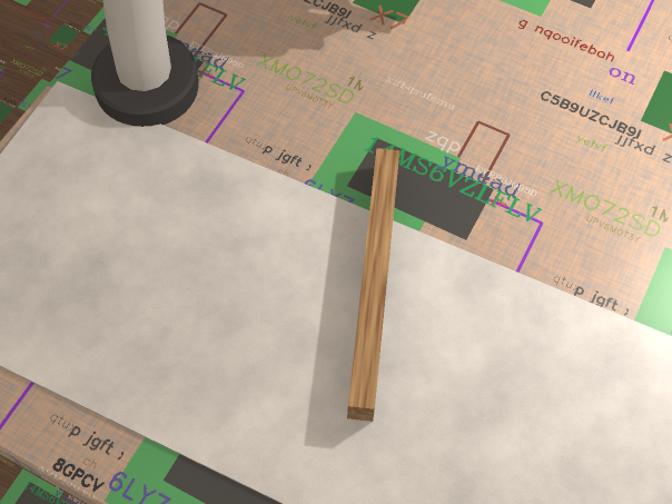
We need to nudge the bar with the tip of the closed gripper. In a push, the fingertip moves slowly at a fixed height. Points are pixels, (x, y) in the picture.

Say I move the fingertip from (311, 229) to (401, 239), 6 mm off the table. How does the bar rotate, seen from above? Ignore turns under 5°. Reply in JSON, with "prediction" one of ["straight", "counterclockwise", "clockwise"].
{"prediction": "clockwise"}

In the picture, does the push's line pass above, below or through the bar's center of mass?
Above it

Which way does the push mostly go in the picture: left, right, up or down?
right
